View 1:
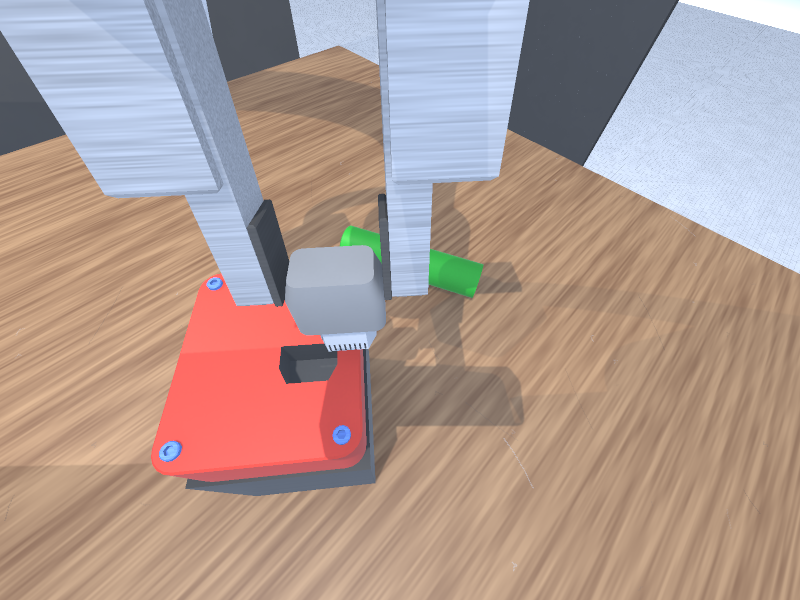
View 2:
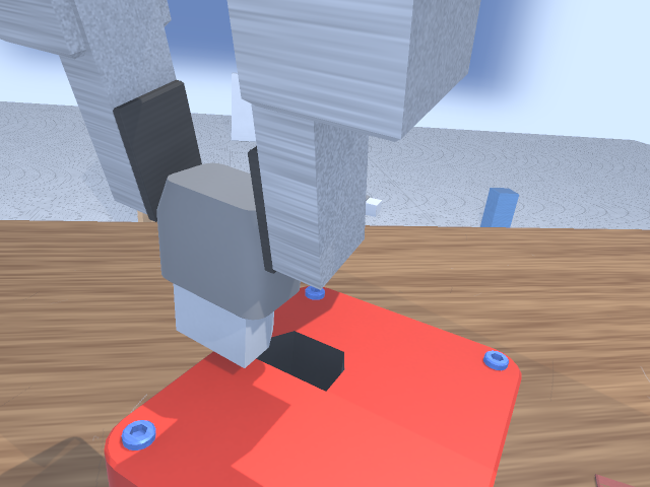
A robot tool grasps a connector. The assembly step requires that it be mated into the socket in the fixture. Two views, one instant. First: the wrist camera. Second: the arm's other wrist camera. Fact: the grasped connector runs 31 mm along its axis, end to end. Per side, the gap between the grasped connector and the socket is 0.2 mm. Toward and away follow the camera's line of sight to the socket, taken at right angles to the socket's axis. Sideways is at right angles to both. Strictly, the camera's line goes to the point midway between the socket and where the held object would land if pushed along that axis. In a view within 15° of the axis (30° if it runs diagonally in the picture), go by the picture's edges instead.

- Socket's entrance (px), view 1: [308, 362]
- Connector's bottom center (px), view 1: [349, 333]
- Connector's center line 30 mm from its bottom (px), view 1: [331, 268]
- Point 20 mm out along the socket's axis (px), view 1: [292, 332]
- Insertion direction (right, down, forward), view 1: [-0.04, 0.55, 0.84]
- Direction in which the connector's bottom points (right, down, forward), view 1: [0.01, 0.59, 0.81]
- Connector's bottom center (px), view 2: [230, 333]
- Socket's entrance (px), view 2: [303, 356]
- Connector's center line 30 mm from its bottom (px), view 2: [231, 189]
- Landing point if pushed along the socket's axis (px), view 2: [230, 350]
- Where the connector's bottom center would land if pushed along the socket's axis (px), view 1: [350, 339]
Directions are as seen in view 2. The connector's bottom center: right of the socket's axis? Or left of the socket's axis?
Left
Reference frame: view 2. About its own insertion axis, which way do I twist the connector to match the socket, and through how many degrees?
Counterclockwise, through 2 degrees.
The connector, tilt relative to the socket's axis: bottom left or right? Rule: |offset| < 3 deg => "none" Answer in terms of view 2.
none
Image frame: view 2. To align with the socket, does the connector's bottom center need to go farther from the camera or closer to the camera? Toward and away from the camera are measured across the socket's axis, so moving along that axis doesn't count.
Closer
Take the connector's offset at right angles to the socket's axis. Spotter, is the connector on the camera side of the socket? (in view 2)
No
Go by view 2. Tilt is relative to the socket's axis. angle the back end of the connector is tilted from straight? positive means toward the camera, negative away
+4°
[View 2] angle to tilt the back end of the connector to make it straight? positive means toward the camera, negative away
-4°
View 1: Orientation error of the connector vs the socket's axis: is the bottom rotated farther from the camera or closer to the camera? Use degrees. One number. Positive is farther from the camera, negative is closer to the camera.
-4
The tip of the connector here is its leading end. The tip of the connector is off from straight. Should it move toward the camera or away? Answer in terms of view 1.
away
